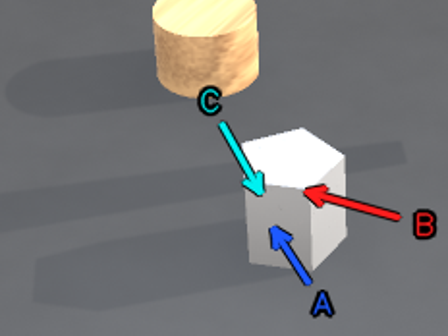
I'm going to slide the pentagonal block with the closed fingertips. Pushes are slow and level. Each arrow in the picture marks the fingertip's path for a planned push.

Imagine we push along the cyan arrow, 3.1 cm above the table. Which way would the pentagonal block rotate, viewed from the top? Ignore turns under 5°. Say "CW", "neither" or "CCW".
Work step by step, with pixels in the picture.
The push goes from [222, 124] to [259, 191].
In the picture, it goes mostly down.
The center of mass is at [290, 200]. Projected to the push's height, it's at [289, 180].
The push's line passes left of the center of mass.
Pushing down, left of the center of mass, turns it counterclockwise.
Answer: CCW
